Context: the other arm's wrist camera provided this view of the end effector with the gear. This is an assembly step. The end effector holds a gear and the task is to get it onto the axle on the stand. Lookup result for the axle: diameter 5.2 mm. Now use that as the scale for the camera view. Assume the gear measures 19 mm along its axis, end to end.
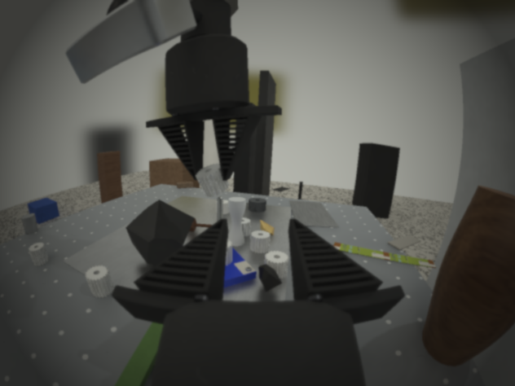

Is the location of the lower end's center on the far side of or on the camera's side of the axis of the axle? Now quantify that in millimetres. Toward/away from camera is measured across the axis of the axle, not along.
Unclear from this view: probably between 13.0 mm to the camera's side and 1.0 mm to the far side. A closer look or another angle would help.
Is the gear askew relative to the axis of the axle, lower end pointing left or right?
Right
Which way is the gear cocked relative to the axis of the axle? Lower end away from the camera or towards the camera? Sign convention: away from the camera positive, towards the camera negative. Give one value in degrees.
16
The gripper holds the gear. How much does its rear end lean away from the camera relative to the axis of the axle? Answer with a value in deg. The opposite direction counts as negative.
-16
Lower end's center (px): [216, 189]
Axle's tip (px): [219, 196]
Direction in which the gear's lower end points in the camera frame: [0.28, 0.80, 0.53]
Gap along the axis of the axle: 7.4 mm
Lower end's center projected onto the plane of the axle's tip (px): [216, 197]
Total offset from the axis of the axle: 3.3 mm
